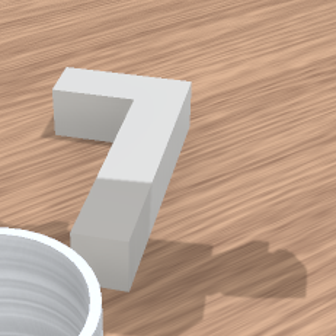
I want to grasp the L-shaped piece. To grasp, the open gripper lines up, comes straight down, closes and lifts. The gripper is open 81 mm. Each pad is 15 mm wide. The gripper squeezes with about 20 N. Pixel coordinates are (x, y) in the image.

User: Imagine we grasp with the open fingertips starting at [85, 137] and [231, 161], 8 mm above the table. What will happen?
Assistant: It's held firmly, and lifts cleanly.
